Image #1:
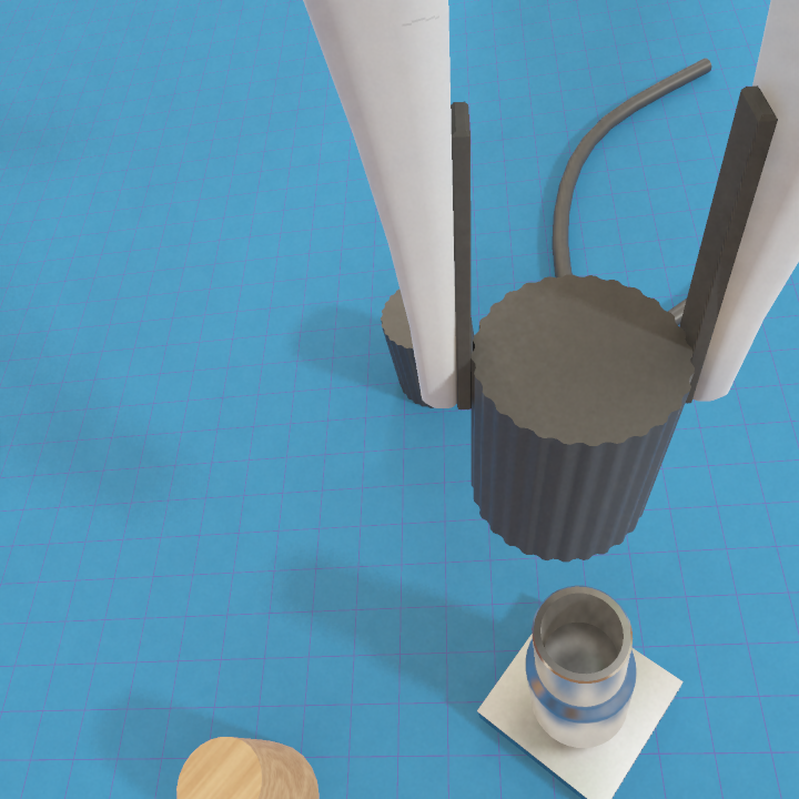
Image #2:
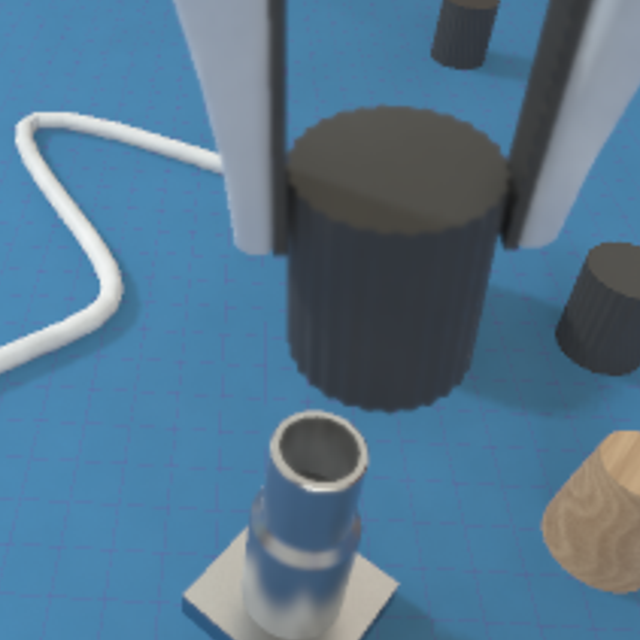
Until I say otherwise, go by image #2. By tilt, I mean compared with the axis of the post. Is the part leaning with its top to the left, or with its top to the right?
Top to the left

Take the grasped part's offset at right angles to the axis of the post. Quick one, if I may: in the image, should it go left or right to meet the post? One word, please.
left

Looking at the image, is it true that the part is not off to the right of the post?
No

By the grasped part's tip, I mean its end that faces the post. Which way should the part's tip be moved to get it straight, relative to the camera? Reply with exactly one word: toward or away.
toward

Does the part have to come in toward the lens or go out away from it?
out

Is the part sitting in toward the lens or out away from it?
in

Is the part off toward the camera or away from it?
toward
